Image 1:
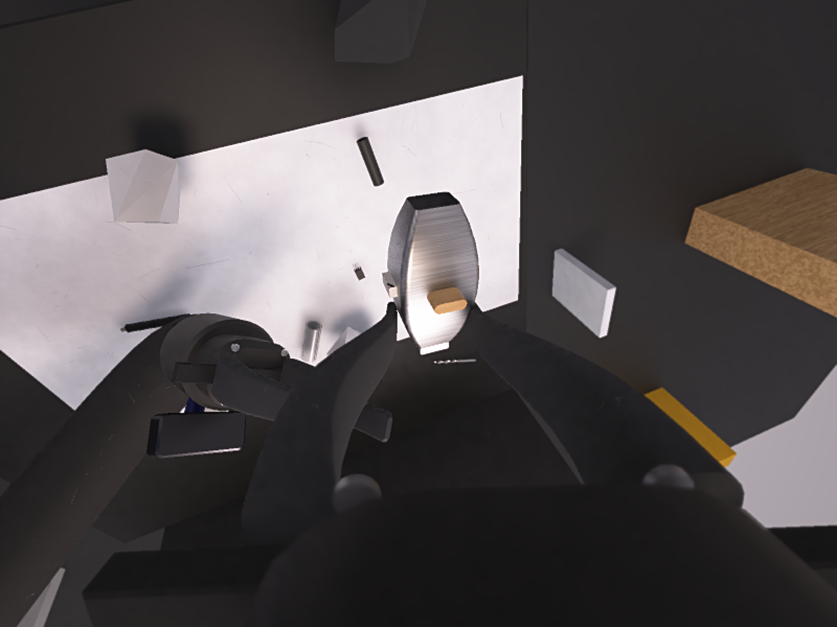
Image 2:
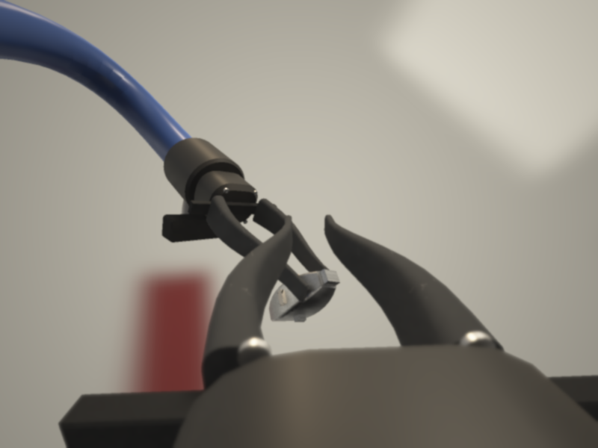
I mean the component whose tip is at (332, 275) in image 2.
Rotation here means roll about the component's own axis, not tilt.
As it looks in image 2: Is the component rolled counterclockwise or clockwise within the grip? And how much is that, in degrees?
clockwise, 16°

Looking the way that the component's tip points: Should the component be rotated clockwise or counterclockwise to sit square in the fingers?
clockwise

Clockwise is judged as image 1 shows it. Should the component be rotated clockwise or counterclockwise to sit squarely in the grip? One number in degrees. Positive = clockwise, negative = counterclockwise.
16
